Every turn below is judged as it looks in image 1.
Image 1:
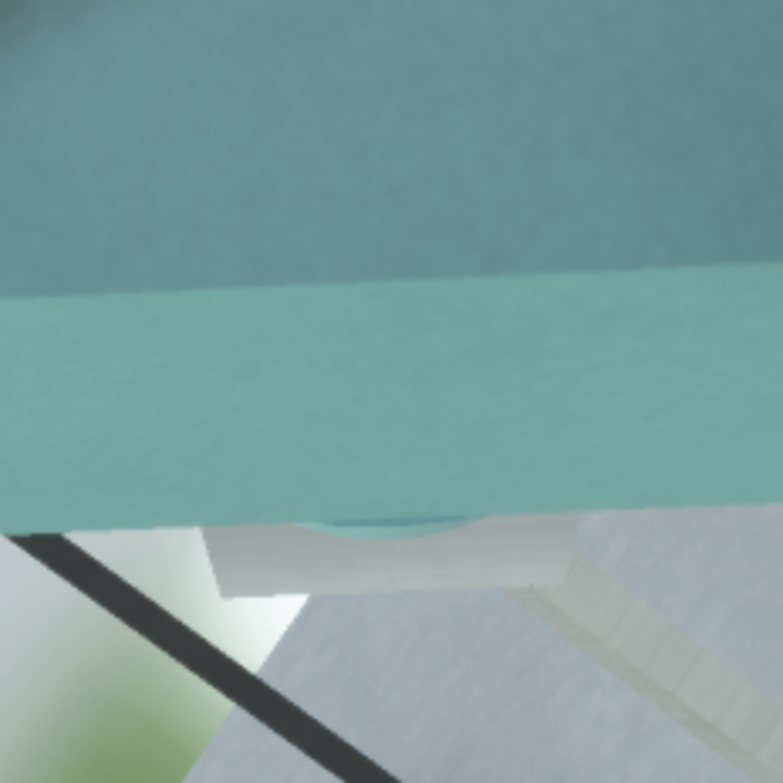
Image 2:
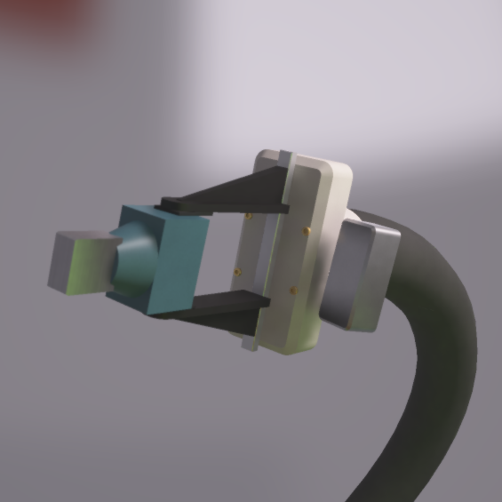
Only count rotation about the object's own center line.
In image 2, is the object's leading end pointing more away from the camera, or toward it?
toward

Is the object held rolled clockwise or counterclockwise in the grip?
counterclockwise

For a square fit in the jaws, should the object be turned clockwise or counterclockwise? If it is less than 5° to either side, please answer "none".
none
